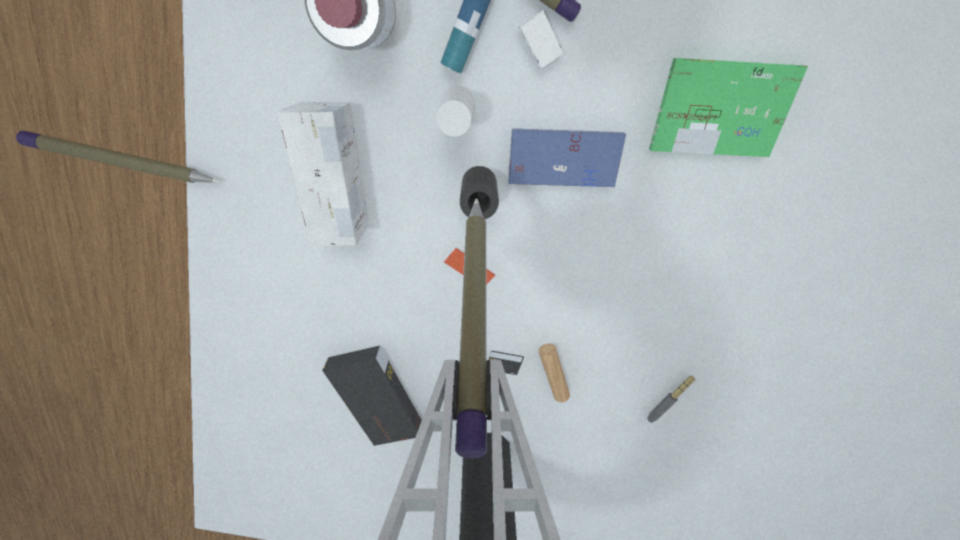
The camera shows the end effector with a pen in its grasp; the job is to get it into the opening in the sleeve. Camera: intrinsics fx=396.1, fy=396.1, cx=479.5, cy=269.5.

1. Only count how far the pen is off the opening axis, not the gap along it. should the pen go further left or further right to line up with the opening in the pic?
further right

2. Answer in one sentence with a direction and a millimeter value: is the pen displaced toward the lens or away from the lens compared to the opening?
It is displaced 19 mm toward the lens.

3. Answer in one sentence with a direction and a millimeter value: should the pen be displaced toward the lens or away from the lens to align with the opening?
It should be displaced 19 mm away from the lens.

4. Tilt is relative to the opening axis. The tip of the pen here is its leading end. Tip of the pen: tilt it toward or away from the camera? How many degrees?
Away, 17°
